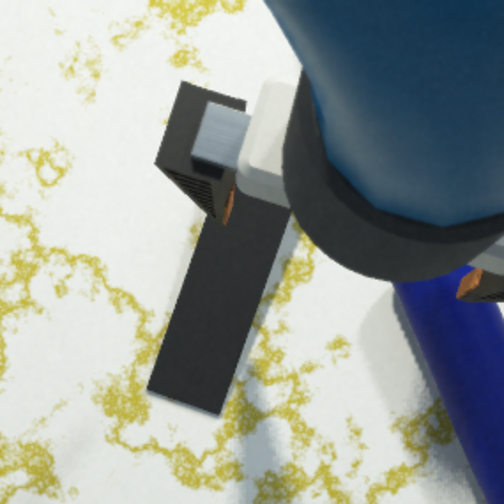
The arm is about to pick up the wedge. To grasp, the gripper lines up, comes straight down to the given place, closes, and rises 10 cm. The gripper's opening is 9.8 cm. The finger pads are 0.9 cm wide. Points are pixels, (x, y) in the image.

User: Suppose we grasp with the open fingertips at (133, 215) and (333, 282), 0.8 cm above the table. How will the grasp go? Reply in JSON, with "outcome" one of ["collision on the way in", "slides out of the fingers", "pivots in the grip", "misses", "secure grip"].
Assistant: {"outcome": "secure grip"}
